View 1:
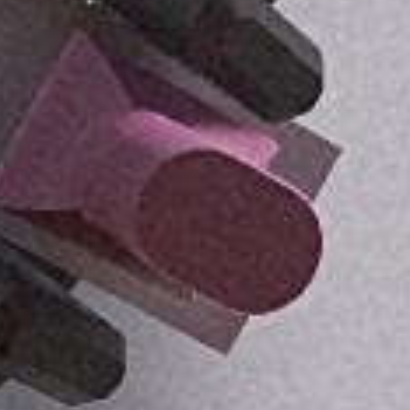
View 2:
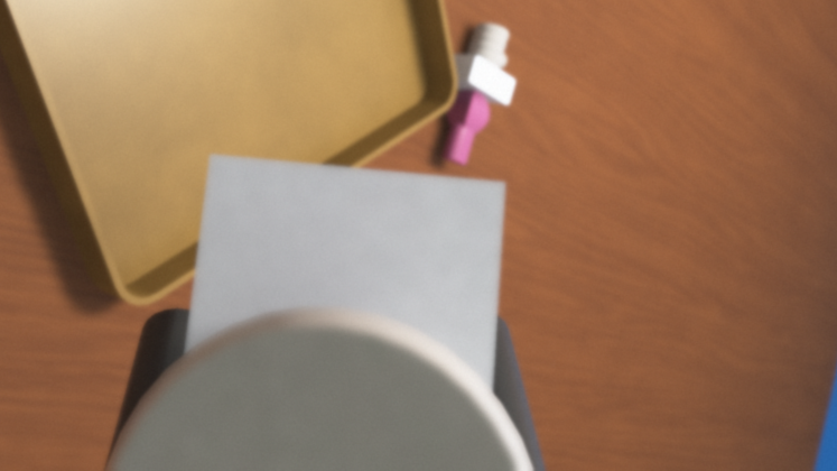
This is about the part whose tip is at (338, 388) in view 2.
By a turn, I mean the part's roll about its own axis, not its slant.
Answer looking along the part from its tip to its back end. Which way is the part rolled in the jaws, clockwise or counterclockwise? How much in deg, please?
6° counterclockwise
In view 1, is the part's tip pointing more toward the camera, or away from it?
Toward
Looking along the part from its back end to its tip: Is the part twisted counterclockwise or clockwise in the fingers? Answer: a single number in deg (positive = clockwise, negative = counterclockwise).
6
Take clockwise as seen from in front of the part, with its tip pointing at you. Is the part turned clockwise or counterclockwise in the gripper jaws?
Counterclockwise
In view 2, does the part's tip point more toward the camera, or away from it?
Away
